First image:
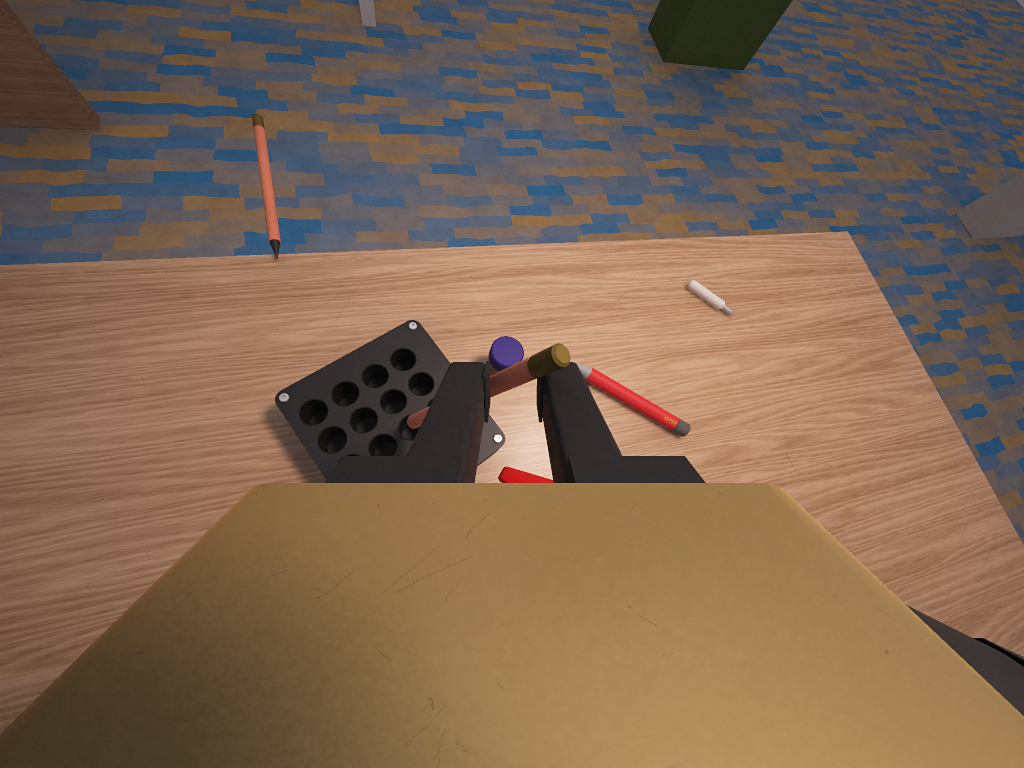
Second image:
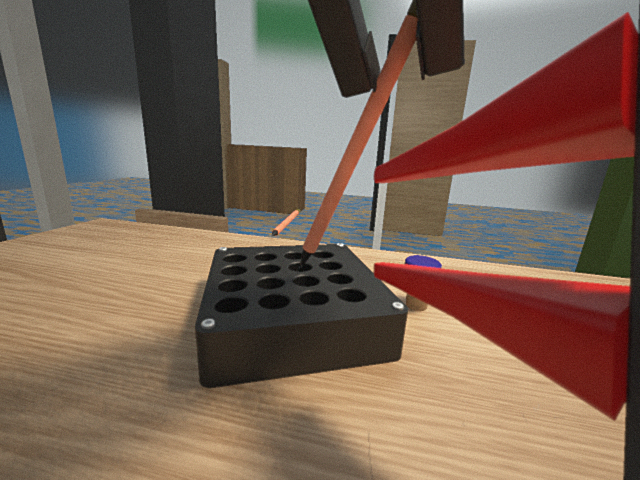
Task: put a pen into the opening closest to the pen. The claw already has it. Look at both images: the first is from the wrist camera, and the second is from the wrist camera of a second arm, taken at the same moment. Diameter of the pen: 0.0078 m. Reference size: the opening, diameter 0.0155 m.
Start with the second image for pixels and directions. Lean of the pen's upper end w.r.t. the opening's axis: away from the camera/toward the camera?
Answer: Toward

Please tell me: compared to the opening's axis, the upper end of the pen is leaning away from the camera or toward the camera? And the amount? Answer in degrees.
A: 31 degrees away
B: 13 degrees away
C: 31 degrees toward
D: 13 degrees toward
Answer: D
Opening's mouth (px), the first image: [412, 427]
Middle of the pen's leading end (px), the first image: [404, 425]
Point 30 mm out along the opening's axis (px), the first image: [410, 415]
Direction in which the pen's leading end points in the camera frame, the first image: [-0.57, 0.24, 0.79]
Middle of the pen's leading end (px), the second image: [300, 268]
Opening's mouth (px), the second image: [306, 280]
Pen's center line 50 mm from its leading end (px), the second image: [334, 193]
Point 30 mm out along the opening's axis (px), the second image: [308, 230]
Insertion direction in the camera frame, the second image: [-0.05, 0.96, 0.28]
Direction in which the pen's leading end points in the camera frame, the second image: [-0.38, 0.81, 0.44]
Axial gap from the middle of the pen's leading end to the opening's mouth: 6.9 mm
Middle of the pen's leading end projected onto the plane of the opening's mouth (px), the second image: [299, 279]
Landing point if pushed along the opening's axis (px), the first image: [405, 428]

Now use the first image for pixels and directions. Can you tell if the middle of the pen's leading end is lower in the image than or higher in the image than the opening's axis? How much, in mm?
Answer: Lower, 0.8 mm
